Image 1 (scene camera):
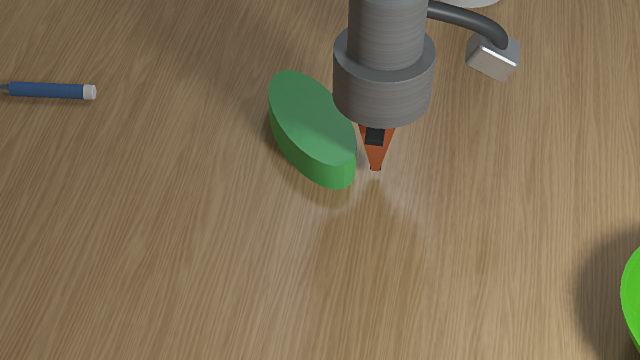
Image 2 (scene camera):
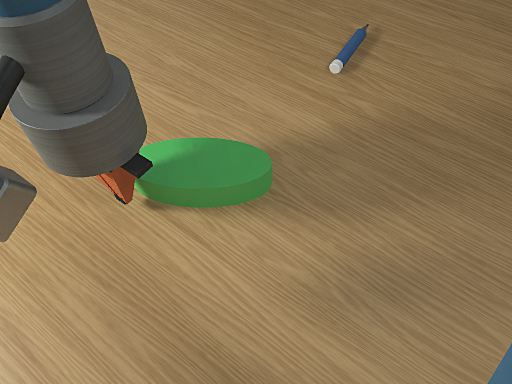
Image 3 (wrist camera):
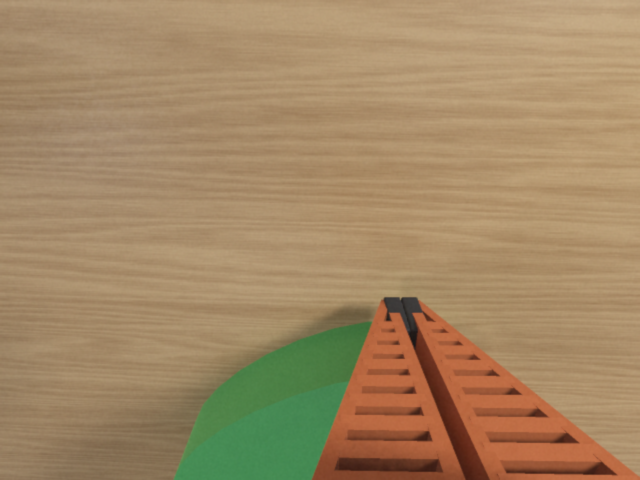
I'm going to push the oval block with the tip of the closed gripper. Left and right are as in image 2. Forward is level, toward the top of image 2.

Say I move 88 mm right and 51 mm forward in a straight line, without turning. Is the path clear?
No
